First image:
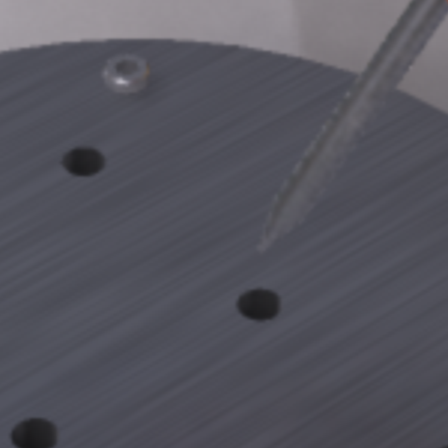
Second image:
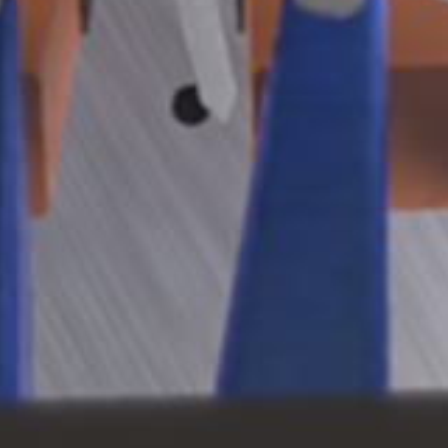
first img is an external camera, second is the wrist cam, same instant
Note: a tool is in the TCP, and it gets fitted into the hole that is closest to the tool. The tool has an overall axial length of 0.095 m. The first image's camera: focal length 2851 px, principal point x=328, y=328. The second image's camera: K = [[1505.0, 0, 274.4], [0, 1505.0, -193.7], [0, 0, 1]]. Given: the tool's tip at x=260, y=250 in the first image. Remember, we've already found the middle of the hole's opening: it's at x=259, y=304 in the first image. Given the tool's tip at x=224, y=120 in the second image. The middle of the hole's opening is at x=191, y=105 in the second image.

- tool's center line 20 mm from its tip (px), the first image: x=365, y=98
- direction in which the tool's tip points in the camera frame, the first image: [-0.54, 0.74, 0.40]
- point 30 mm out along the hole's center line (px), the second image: x=185, y=124
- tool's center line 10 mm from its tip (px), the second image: x=213, y=73
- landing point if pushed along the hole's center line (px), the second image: x=224, y=113
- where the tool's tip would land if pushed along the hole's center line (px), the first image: x=257, y=330
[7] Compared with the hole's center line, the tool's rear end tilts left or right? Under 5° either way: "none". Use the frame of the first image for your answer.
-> right
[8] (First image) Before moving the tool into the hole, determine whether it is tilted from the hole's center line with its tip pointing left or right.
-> left
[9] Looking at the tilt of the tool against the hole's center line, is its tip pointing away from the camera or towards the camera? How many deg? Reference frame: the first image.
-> 16° towards
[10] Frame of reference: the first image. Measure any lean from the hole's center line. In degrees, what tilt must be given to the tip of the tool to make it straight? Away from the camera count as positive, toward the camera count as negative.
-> +16°
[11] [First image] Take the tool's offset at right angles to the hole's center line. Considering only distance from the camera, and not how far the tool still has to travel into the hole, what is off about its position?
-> It is too close to the camera
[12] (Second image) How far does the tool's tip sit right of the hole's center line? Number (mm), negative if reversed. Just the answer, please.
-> 4
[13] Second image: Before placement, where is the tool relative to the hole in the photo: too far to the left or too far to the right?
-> It's too far to the right.
